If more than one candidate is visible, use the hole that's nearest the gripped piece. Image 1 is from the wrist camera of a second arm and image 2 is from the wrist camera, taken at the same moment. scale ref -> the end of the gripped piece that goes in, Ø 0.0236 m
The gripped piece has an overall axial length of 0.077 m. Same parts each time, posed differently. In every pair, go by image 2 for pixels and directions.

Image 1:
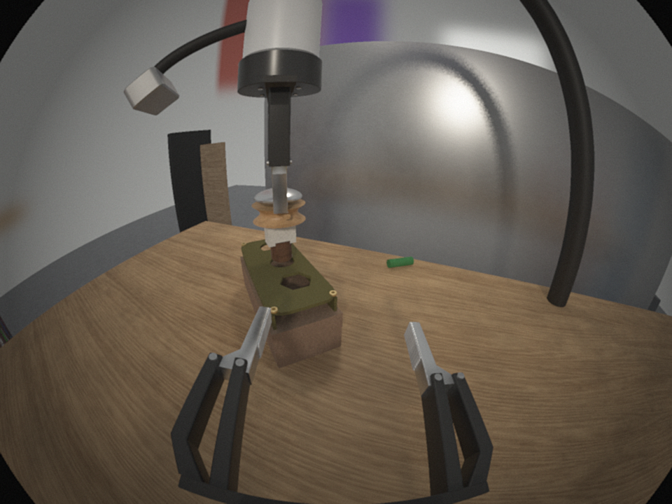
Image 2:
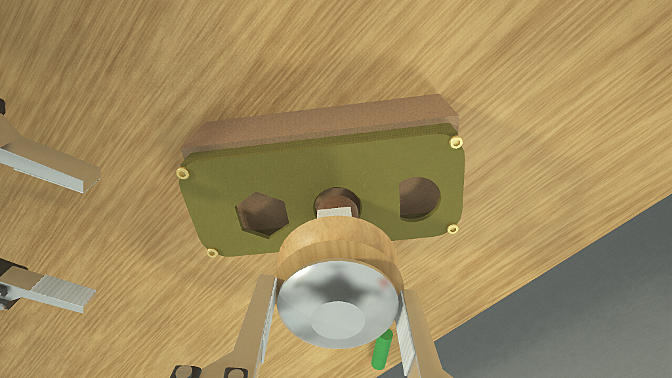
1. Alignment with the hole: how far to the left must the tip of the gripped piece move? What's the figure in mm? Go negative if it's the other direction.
0
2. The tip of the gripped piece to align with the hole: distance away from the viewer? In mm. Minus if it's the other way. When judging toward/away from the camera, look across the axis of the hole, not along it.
0
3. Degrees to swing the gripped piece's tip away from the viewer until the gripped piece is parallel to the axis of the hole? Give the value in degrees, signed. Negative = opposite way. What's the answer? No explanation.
0
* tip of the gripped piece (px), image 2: [337, 212]
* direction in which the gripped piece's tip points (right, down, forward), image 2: [0.00, -0.49, 0.87]

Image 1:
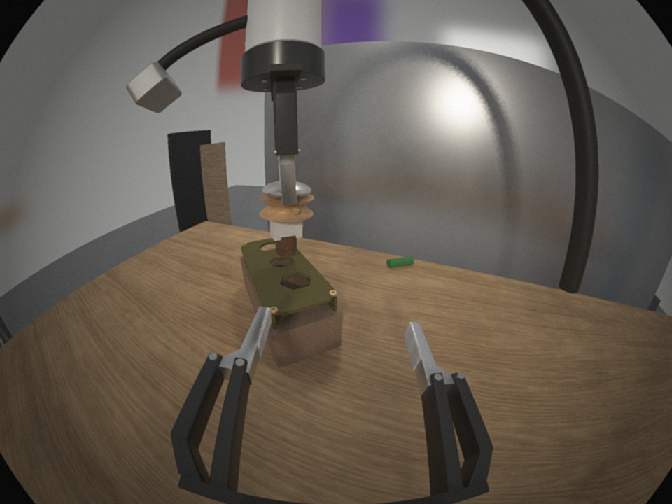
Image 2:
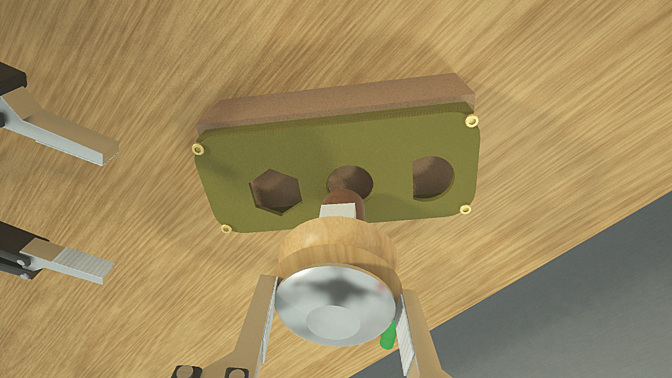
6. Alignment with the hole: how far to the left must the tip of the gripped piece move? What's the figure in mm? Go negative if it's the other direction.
-4
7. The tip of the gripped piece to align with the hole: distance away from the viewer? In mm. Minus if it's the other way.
-5
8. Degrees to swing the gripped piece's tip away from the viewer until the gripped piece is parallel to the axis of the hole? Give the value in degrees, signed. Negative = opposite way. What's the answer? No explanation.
2
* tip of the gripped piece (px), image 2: [343, 205]
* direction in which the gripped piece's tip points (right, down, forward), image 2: [0.07, -0.56, 0.82]

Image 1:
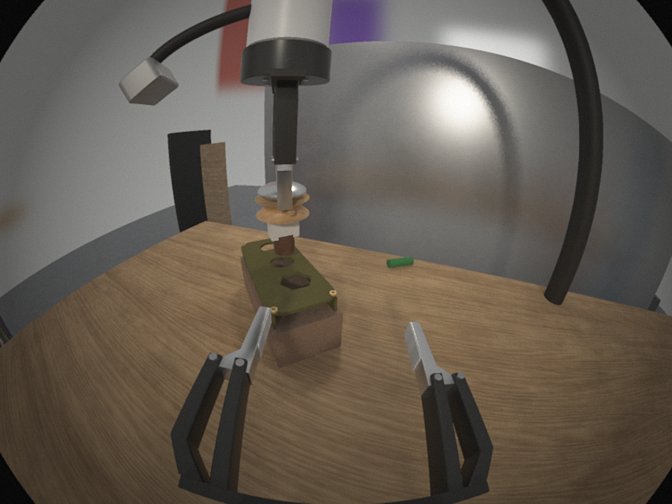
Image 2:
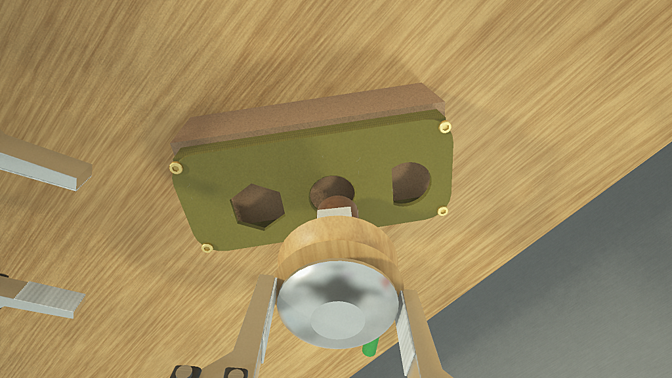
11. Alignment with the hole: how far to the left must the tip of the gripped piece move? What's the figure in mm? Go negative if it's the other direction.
1
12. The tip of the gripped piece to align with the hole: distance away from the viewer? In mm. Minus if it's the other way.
-4
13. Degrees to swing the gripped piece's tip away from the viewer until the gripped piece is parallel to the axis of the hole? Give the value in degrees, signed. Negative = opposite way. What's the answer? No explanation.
-1
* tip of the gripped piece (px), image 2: [337, 212]
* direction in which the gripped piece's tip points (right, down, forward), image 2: [0.00, -0.49, 0.87]

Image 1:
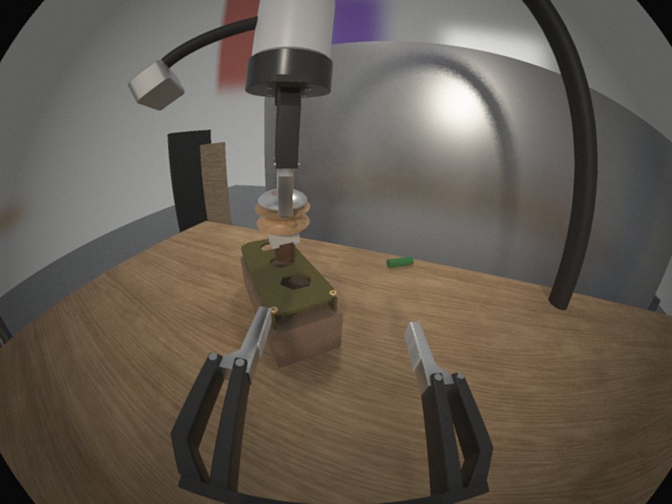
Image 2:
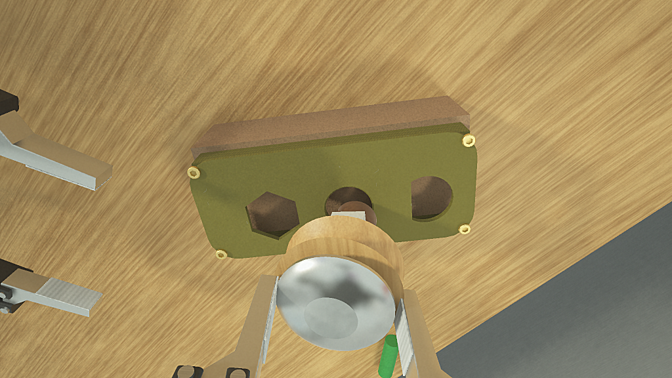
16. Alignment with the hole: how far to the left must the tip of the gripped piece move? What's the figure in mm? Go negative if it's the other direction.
4
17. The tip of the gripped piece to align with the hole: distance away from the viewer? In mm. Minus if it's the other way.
-5
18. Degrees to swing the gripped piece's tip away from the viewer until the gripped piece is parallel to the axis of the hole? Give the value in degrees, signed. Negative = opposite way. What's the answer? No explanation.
-2
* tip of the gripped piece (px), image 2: [356, 218]
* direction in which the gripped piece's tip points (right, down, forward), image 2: [0.17, -0.44, 0.88]
